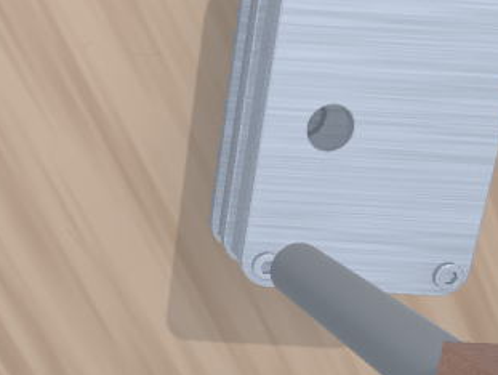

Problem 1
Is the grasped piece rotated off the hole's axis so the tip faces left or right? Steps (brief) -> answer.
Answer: Tip at [295, 267]
30 mm back along its center line: [378, 328]
If it were straight, that would be at [360, 333]
The difference has a component of 17.6 px right
At about 6.72 px/mm, that's 17.6 / 6.72 = 2.6 mm
Its back end leans asin(2.6 / 30) = 5° that way, so its tip points left
Answer: left

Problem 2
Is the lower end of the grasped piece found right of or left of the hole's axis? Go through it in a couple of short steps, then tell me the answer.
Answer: Tip at [295, 267], hole at [331, 128]
Gap along the axis ≈ 42.6 mm
Pushed straight in, it lands at [235, 207]
Its miss has a component of 87.5 px left
Scale that way ≈ 4.43 px/mm
Offset = 87.5 / 4.43 = 19.8 mm
Answer: left

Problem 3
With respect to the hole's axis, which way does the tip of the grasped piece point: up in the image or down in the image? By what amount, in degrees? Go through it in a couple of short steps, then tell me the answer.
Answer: Tip at [295, 267]
30 mm back along its center line: [378, 328]
If it were straight, that would be at [360, 333]
The difference has a component of 4.5 px up in the image
At about 6.27 px/mm, that's 4.5 / 6.27 = 0.7 mm
Its back end leans asin(0.7 / 30) = 1° that way, so its tip points down in the image
Answer: down, 1°

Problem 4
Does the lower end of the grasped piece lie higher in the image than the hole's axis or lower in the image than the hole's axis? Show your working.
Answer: Tip at [295, 267], hole at [331, 128]
Gap along the axis ≈ 42.6 mm
Pushed straight in, it lands at [235, 207]
Its miss has a component of 79.8 px down in the image
Scale that way ≈ 4.38 px/mm
Offset = 79.8 / 4.38 = 18.2 mm
Answer: lower

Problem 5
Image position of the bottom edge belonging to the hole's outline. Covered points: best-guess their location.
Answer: [328, 151]

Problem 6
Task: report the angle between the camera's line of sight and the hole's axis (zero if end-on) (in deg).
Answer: 23°

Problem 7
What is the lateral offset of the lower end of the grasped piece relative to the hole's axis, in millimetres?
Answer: 26.9 mm
